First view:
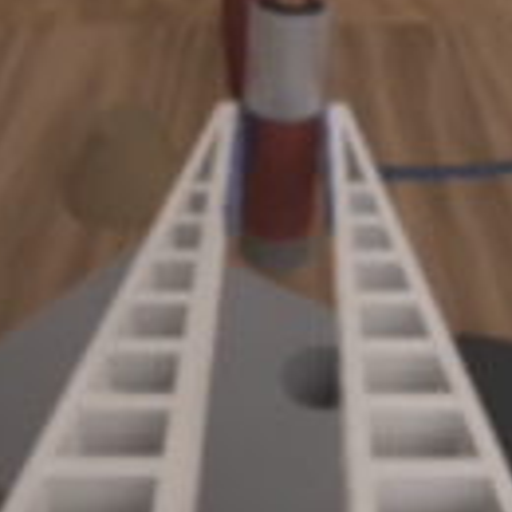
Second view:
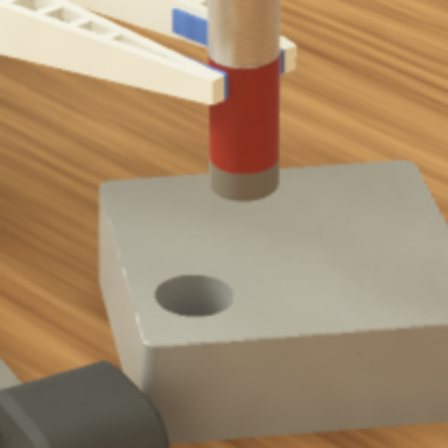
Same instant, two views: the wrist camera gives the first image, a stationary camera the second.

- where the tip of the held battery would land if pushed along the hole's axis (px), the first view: [274, 361]
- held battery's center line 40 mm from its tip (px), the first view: [287, 55]
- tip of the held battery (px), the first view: [274, 250]
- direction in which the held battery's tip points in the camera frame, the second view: [0.06, 0.78, 0.63]
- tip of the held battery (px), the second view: [244, 184]
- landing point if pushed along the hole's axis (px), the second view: [239, 286]
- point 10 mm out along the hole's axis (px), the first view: [323, 331]
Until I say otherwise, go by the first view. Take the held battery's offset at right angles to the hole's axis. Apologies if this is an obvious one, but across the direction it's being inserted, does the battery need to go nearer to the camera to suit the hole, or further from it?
nearer
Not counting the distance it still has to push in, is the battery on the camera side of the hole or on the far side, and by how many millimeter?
On the far side, 3.9 mm.
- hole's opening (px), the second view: [194, 295]
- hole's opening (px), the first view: [323, 376]
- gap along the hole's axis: 24.8 mm
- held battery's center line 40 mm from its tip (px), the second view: [244, 9]
